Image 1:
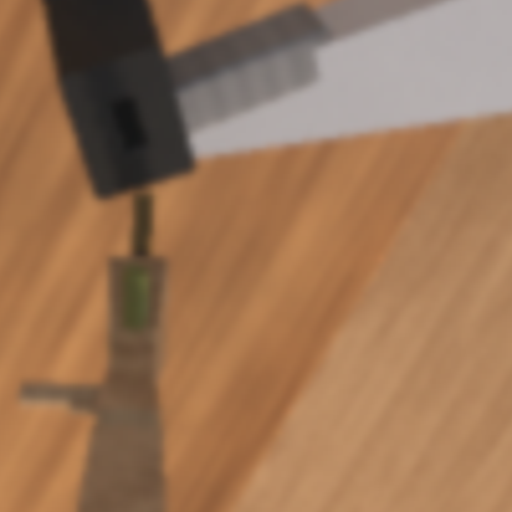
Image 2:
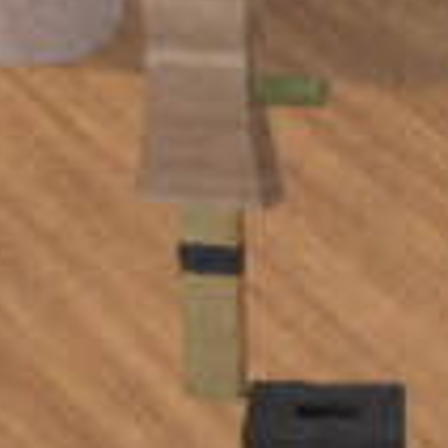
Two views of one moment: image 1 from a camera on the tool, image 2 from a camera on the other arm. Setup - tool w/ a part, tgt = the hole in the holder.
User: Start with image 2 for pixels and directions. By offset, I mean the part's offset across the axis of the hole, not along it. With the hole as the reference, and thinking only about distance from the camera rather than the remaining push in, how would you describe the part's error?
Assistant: Further from the camera than the target
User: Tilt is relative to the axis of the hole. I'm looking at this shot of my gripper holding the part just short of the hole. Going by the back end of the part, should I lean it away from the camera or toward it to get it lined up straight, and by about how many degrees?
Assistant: Toward the camera, 9°
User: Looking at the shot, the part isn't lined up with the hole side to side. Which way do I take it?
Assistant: Right
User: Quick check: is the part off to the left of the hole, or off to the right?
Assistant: It's off to the left.
